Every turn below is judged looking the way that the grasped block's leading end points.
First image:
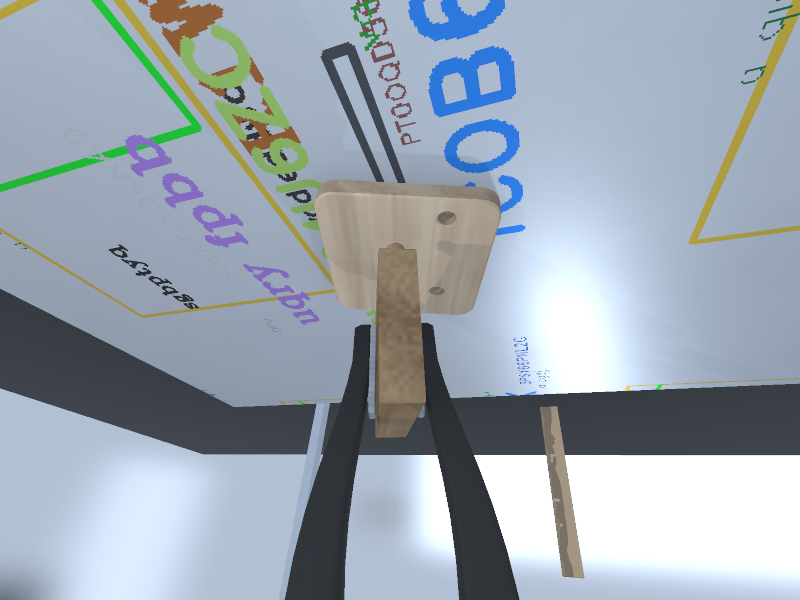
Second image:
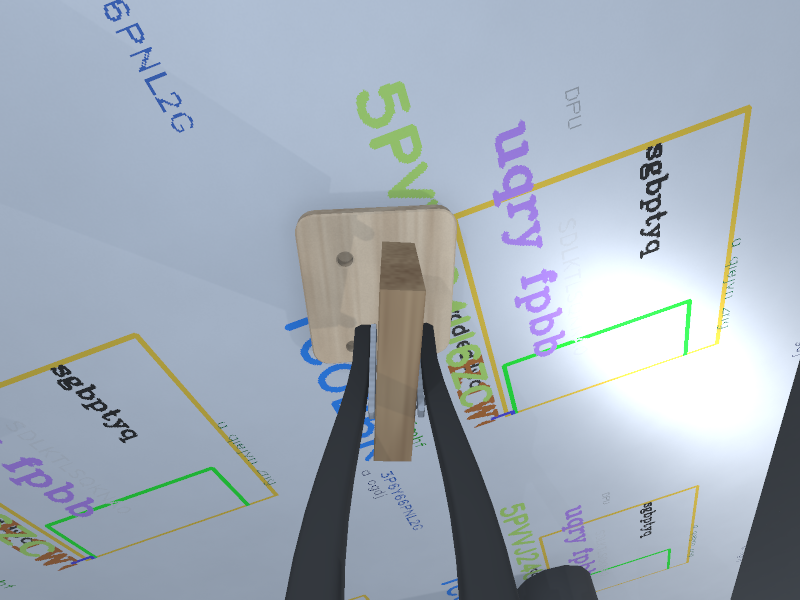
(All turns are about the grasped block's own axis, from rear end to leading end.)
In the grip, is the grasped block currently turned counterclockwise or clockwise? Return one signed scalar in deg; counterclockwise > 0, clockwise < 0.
-4
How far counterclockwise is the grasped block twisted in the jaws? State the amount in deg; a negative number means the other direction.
-4
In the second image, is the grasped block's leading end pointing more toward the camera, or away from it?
Away
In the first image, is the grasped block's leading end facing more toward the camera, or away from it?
Away
